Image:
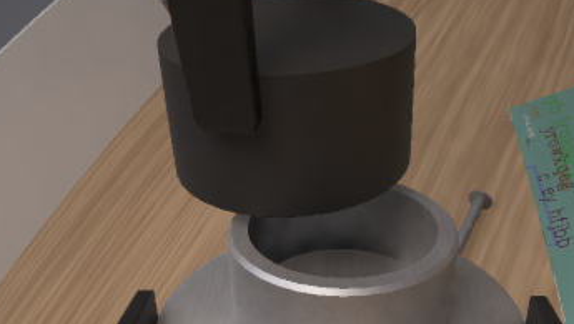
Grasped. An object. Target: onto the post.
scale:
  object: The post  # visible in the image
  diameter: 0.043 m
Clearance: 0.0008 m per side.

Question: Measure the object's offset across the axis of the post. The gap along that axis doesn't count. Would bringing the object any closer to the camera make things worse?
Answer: No

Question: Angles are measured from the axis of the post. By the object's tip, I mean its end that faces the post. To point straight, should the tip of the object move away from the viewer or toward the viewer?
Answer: toward

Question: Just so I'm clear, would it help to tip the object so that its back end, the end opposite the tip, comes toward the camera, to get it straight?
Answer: No

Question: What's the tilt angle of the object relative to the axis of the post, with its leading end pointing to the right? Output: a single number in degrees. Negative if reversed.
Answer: 1

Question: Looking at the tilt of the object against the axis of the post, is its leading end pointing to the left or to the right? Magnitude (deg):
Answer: right, 1°
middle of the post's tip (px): (343, 224)
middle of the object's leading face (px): (292, 153)
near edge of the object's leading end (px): (289, 218)
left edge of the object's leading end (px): (177, 159)
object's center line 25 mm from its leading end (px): (286, 39)
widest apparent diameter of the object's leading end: 234 px
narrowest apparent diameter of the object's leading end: 113 px
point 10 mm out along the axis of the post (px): (343, 176)
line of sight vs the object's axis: 61°
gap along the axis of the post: 5.7 mm
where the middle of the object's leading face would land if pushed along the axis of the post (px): (293, 178)
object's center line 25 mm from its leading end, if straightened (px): (290, 35)
